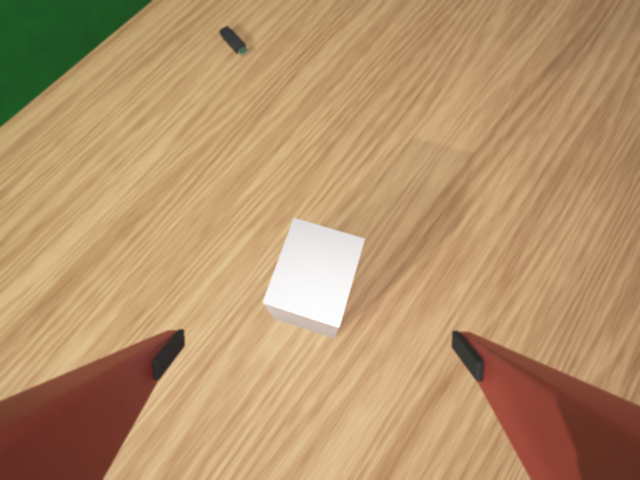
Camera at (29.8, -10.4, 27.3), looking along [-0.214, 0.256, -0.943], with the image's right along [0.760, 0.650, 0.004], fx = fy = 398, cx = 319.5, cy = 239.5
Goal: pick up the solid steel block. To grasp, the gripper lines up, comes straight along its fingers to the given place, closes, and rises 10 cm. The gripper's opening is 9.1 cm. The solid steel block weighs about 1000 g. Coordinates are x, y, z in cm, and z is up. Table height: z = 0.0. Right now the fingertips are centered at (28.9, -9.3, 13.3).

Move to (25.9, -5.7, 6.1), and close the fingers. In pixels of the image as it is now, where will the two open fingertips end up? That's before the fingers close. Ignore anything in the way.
(237, 264) and (401, 264)

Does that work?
No

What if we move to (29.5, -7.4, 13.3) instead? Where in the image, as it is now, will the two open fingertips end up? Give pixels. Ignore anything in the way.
(235, 305) and (494, 306)

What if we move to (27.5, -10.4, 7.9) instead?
(184, 346) and (377, 347)

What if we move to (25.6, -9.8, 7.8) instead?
(167, 309) and (353, 310)

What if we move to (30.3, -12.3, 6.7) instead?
(204, 419) and (397, 420)

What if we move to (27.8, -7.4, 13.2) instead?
(203, 275) and (454, 277)

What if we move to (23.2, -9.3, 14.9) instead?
(53, 218) and (324, 220)
